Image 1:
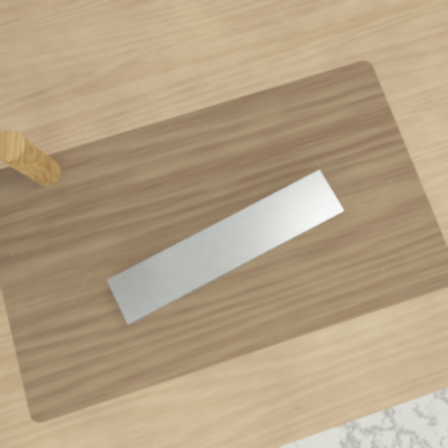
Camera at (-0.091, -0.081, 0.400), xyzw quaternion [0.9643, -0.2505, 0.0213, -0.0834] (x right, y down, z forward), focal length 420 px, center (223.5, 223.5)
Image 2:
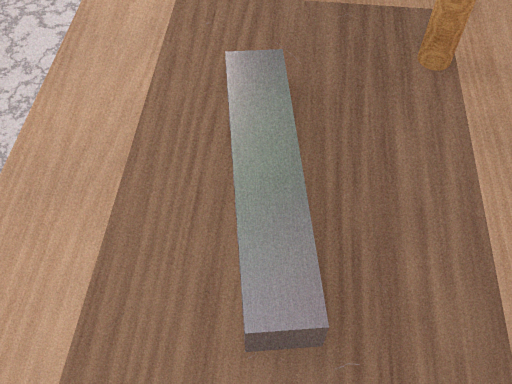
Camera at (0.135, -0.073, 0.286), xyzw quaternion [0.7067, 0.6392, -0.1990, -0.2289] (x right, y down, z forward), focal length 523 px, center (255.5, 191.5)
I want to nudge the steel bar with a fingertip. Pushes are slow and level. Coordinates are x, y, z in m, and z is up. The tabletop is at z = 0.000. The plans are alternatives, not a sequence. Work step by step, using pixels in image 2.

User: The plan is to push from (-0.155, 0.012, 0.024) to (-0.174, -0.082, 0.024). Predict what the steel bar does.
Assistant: Center of mass: (266, 177)
Path: (326, 68) to (197, 58)
Looking along the push, its line passes 0.097 m right of the center of mass.
Pushing on the right turns it counterclockwise.
Answer: It slides, and turns counterclockwise by about 25° (seen from above).

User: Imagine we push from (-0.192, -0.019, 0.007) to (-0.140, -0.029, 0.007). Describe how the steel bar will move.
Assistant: Center of mass: (266, 177)
Path: (277, 55) to (272, 103)
Looking along the push, its line passes 0.001 m right of the center of mass.
That leaves almost no lever to turn it.
Answer: It slides along with almost no turn.

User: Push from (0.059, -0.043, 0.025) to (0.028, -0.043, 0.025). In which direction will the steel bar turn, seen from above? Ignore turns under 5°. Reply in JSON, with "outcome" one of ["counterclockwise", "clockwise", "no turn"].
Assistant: Center of mass: (266, 177)
Path: (294, 367) to (286, 308)
Looking along the push, its line passes 0.001 m left of the center of mass.
That leaves almost no lever to turn it.
Answer: {"outcome": "no turn"}
